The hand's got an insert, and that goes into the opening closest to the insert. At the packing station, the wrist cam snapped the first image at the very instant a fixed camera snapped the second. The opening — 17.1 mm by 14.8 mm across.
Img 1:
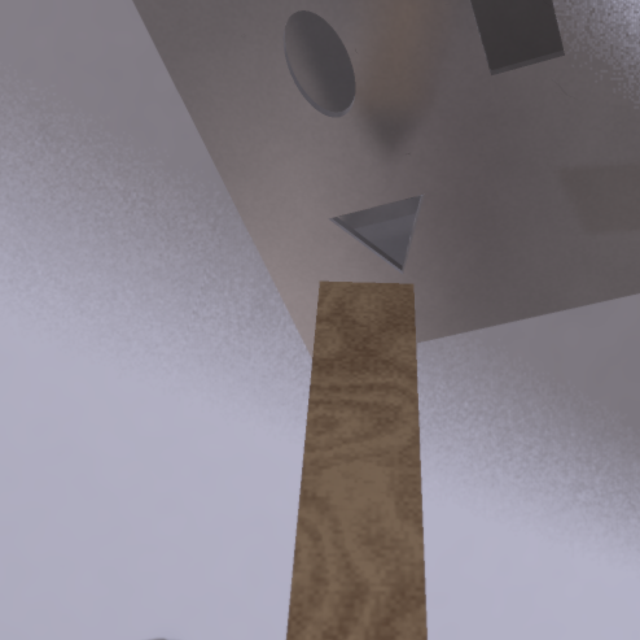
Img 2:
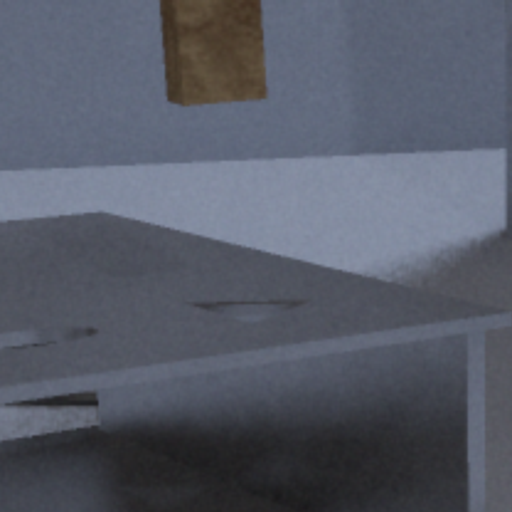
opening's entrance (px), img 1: (385, 230)
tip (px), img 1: (366, 304)
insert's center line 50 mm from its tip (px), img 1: (359, 570)
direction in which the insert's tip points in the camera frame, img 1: [-0.02, -0.60, 0.80]
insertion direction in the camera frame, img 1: [0.02, -0.61, 0.79]
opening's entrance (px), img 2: (250, 308)
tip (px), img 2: (206, 102)
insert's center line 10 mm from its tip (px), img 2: (200, 24)
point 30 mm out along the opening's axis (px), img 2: (242, 87)
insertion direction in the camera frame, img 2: [0.00, 0.95, 0.32]
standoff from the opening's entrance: 28.4 mm
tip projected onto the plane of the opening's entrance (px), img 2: (215, 313)
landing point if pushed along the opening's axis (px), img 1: (376, 204)
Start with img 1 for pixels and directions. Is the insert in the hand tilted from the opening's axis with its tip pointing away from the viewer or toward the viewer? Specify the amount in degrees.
away, 1°
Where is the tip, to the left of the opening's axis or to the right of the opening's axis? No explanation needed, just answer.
left
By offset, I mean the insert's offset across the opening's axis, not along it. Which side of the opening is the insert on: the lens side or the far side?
the lens side
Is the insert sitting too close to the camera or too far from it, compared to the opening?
Too close
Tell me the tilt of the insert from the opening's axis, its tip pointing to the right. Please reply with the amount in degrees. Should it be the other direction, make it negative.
-2
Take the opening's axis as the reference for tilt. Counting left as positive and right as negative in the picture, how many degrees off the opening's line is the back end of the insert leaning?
-2°
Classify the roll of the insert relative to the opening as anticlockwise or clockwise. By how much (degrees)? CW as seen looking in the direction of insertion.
clockwise, 20°
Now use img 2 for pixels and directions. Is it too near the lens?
Yes
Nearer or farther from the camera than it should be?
nearer
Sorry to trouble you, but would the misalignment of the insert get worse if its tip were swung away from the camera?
No
